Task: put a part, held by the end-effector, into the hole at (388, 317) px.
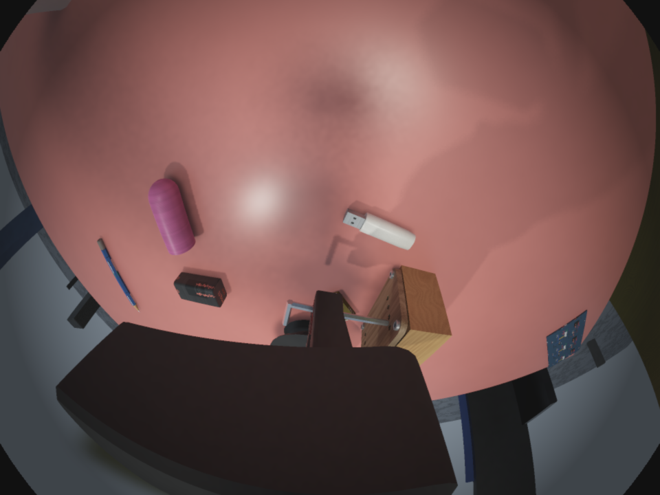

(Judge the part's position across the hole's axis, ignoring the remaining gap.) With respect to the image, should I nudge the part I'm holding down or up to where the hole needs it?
up

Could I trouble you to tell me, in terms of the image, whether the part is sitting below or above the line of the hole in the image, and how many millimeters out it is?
Below, 4 mm

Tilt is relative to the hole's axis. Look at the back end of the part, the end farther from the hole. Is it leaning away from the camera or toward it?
Toward it

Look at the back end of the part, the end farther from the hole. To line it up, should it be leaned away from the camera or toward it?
Away
